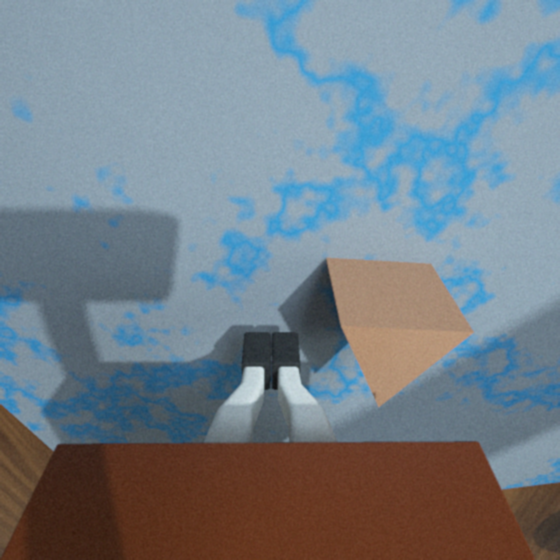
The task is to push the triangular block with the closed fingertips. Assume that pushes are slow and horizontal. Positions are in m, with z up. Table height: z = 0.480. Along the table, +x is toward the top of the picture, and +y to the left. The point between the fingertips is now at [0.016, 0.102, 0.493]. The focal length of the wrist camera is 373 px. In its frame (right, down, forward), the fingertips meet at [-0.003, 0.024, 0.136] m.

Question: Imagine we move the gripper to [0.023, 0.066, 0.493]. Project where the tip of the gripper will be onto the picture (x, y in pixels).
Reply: [373, 329]

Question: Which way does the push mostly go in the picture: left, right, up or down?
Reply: right

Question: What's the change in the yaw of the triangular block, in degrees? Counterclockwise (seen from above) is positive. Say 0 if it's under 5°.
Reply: 45

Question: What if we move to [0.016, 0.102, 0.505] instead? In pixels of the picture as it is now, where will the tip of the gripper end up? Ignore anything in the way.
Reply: [271, 370]

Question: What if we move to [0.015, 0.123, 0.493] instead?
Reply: [215, 347]
